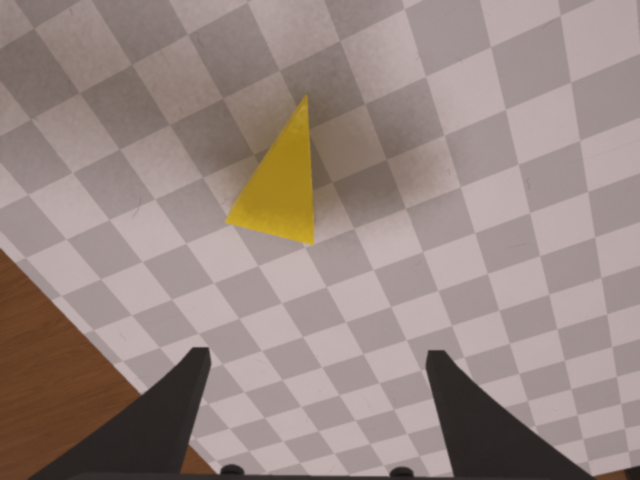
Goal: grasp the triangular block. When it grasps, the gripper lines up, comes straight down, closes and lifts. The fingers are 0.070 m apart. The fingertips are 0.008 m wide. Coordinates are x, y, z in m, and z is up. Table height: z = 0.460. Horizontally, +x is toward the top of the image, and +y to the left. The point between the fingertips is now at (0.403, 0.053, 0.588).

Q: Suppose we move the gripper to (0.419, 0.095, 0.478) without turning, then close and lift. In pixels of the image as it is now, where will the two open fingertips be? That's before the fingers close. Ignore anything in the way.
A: (174, 180) and (307, 182)

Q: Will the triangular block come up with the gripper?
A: No

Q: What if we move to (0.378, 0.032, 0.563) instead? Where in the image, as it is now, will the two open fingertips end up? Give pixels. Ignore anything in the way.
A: (284, 354) and (458, 357)

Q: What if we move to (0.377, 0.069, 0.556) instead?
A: (199, 343) and (366, 345)
